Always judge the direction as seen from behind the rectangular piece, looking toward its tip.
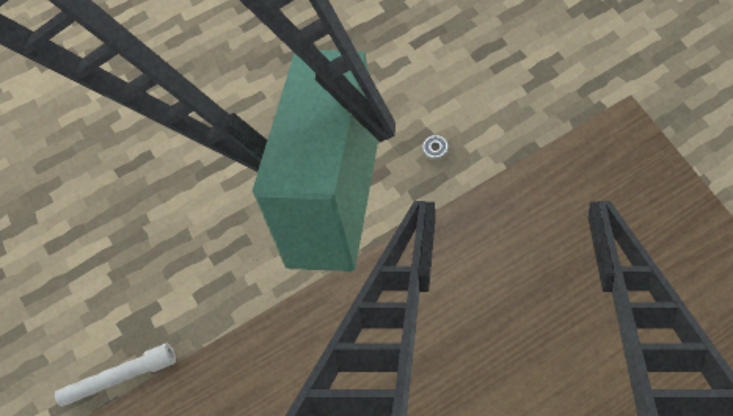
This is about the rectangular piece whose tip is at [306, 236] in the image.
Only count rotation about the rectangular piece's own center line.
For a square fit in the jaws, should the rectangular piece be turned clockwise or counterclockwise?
clockwise

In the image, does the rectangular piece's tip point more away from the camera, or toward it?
toward

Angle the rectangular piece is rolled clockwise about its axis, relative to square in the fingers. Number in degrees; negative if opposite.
-32
